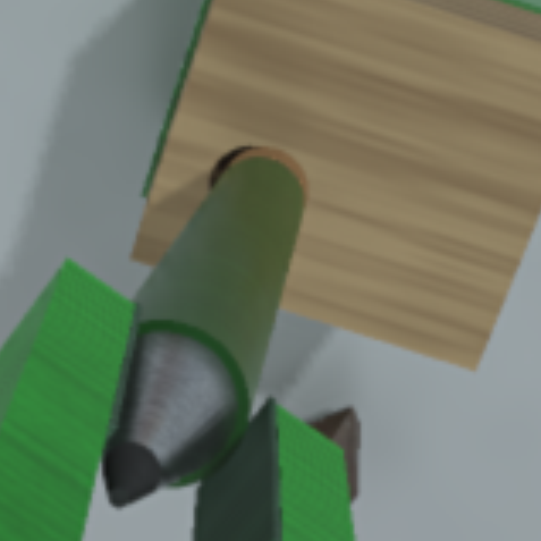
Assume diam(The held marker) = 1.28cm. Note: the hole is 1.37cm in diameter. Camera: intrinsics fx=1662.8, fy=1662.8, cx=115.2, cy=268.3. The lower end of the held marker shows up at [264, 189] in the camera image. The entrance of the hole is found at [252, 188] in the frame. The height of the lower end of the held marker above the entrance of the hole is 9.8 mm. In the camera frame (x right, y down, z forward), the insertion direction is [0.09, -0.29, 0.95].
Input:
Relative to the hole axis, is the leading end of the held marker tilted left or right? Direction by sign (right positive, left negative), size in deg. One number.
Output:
3.3

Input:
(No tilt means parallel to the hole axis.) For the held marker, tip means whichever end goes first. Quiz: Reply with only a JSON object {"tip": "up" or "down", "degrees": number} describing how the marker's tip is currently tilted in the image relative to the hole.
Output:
{"tip": "down", "degrees": 7.1}

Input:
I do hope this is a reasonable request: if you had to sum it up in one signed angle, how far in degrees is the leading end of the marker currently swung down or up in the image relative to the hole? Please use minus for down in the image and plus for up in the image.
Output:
-7.1°

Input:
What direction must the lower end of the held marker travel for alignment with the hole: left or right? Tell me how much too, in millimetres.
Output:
left, 1.9 mm

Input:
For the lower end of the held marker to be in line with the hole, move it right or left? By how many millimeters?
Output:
left, 1.9 mm

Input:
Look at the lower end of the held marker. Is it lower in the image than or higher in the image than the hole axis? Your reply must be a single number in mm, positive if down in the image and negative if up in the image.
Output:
-2.5

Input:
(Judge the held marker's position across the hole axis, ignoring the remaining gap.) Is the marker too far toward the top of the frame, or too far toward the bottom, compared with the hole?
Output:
Too far toward the top
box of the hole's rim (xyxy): [207, 145, 296, 231]
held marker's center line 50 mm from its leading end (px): [239, 242]
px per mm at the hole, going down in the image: 6.3
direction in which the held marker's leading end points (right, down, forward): [0.15, -0.17, 0.97]
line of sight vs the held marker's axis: 8.0°
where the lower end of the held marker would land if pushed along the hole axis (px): [265, 173]
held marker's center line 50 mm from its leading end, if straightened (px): [262, 294]
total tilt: 7.8°
